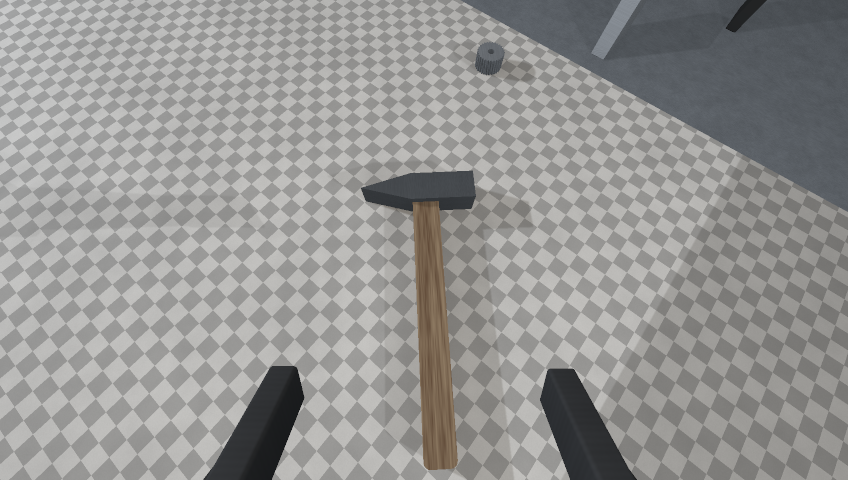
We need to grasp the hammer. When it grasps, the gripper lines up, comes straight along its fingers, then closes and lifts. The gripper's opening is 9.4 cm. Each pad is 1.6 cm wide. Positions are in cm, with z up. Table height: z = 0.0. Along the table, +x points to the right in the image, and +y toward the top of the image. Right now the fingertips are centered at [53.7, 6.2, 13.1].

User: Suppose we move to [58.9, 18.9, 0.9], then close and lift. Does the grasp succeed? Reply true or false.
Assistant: false

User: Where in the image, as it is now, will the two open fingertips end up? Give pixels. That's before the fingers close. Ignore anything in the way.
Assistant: [428, 215] and [531, 216]

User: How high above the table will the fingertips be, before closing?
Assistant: 0.9 cm

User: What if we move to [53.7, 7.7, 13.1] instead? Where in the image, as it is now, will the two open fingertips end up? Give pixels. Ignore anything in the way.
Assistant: [306, 343] and [538, 345]

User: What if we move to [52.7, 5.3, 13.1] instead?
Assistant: [273, 409] and [521, 411]

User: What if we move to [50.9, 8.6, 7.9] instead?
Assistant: [293, 326] and [456, 327]

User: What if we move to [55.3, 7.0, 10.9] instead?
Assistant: [357, 358] and [559, 360]

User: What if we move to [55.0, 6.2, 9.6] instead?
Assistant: [354, 375] and [542, 376]

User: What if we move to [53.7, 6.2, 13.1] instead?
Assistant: [301, 382] and [543, 384]

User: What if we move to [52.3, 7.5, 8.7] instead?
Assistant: [311, 346] and [484, 348]
